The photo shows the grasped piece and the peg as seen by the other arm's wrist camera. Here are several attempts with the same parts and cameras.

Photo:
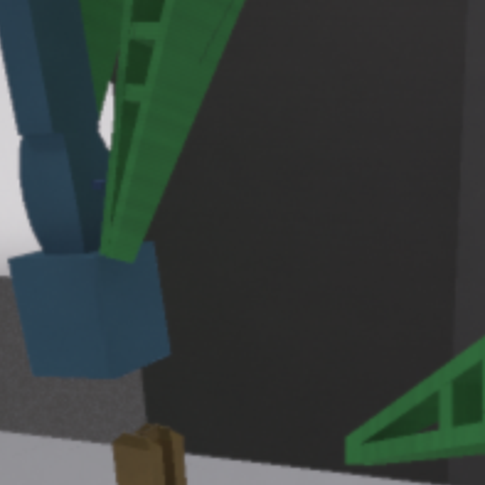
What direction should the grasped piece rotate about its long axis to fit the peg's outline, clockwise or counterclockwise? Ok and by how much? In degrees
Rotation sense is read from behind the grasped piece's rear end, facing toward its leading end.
7.4 deg clockwise
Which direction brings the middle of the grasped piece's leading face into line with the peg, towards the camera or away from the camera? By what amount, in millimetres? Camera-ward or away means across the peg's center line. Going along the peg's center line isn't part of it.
4.0 mm towards
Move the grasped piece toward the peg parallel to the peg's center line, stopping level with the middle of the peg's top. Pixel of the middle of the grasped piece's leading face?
(110, 425)

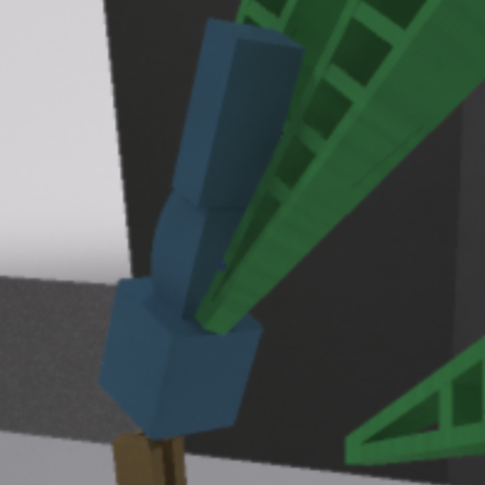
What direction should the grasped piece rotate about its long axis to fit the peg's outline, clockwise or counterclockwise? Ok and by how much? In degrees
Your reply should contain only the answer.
16.2 deg counterclockwise
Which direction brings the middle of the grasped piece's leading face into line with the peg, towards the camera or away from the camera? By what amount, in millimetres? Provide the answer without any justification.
3.3 mm away
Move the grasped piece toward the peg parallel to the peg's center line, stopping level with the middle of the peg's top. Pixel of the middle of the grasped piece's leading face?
(169, 435)

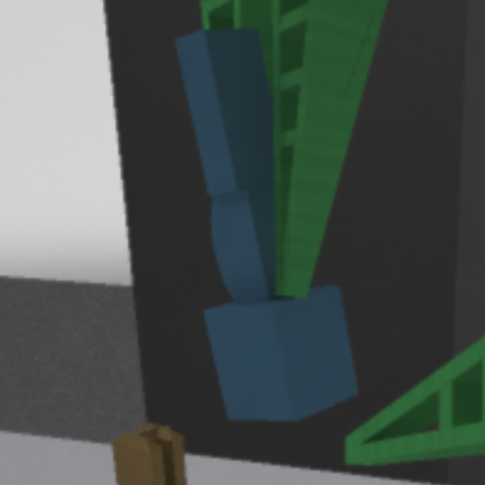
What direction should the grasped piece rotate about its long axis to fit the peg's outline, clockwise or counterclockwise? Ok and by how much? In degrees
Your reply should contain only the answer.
8.4 deg counterclockwise
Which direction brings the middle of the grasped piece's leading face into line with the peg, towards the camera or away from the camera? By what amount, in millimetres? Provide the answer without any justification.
0.9 mm towards
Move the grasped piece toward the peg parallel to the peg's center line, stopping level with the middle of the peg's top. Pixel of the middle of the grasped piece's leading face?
(294, 421)

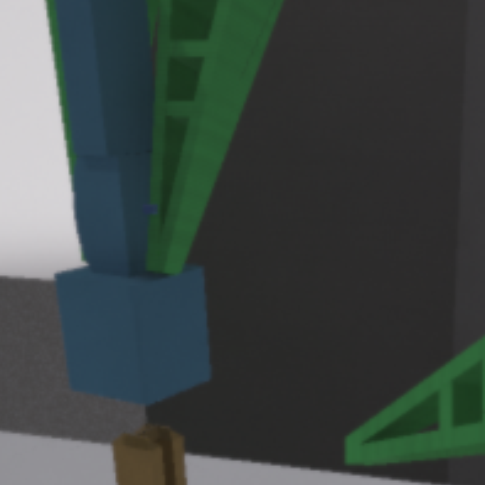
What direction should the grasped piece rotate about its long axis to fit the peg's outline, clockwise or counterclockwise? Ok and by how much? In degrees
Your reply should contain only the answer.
0.0 deg
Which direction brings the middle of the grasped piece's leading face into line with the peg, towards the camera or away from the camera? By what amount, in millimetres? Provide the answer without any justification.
0.0 mm
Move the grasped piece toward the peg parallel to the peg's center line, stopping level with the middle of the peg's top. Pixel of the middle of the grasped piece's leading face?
(146, 430)

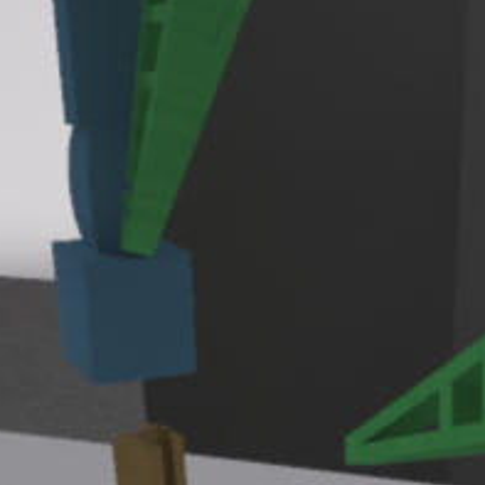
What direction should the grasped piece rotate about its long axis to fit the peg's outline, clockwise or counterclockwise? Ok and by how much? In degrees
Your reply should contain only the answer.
29.0 deg counterclockwise
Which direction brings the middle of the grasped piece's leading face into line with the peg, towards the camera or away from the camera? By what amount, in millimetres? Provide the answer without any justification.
1.5 mm away
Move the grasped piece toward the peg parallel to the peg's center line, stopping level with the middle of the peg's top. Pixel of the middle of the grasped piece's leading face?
(136, 434)

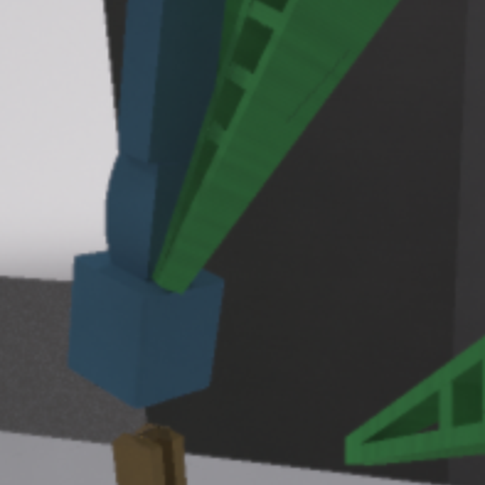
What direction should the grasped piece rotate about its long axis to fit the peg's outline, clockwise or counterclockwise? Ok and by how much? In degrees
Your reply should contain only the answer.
6.5 deg counterclockwise
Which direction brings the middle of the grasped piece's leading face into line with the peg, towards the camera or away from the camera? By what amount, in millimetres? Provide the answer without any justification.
0.1 mm away
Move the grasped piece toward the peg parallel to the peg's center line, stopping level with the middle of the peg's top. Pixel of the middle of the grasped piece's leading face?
(145, 430)

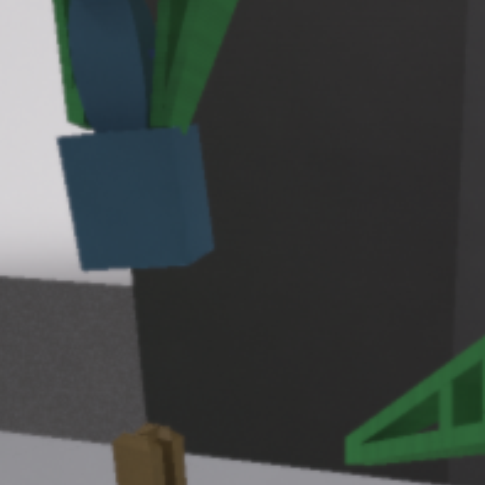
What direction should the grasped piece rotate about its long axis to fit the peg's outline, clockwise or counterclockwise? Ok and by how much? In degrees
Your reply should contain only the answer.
24.9 deg clockwise
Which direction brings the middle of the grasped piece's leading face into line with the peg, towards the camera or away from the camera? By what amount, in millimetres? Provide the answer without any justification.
2.8 mm away
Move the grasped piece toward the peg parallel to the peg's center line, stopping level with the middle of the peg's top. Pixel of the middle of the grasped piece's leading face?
(166, 434)

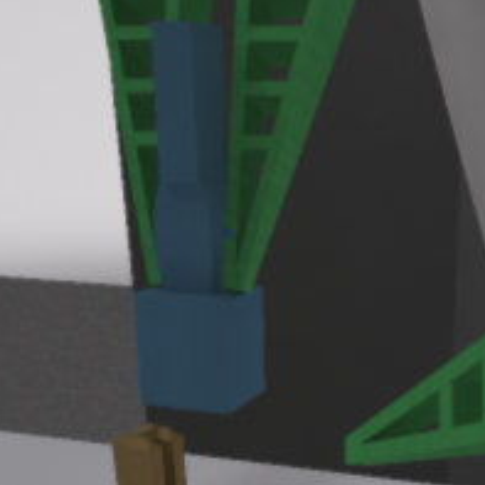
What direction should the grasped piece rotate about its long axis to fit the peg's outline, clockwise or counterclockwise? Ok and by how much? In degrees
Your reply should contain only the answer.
13.9 deg clockwise
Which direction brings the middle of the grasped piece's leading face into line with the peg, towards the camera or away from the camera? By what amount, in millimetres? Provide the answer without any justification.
7.5 mm towards
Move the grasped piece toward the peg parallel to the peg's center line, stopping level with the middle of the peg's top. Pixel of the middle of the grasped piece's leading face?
(205, 413)
